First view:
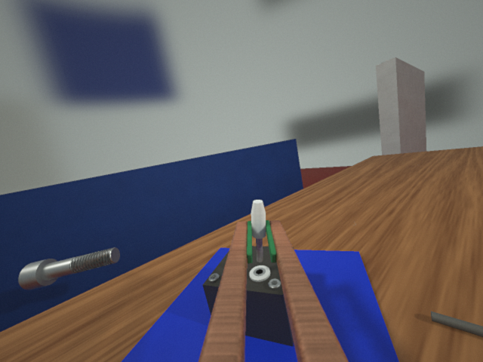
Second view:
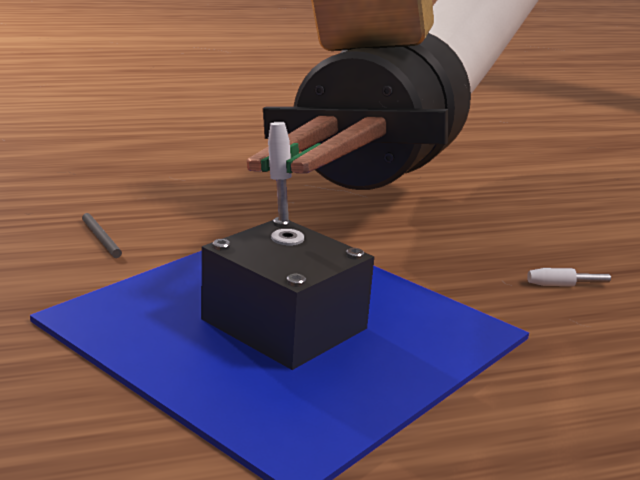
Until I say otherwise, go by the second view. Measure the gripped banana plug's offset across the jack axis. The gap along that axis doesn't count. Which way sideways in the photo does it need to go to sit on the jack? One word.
right

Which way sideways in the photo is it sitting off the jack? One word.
left

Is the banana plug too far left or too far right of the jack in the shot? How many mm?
Left, 1.9 mm

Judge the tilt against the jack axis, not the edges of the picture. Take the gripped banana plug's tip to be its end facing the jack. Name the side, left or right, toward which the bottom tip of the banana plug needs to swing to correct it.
left

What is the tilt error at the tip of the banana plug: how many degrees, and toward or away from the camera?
7° toward the camera
